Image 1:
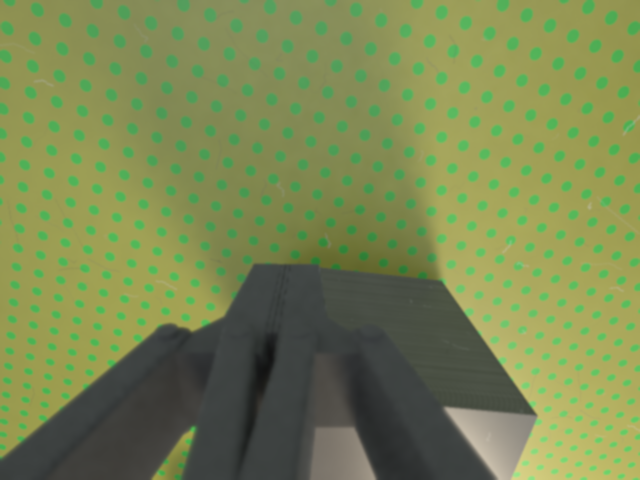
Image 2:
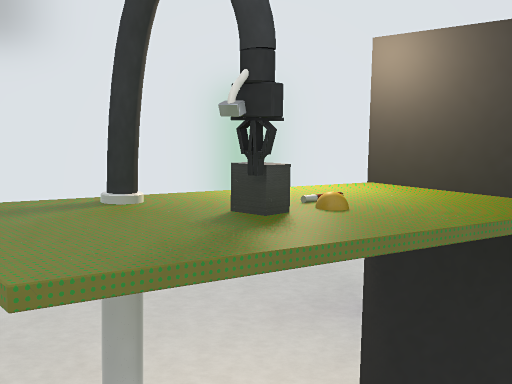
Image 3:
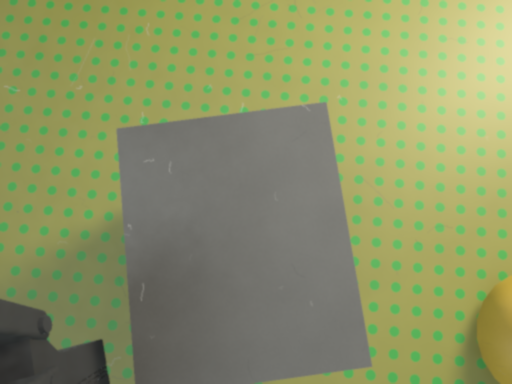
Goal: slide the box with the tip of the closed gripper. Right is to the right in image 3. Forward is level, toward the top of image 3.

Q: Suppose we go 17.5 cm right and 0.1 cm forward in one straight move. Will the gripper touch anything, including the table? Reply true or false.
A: true
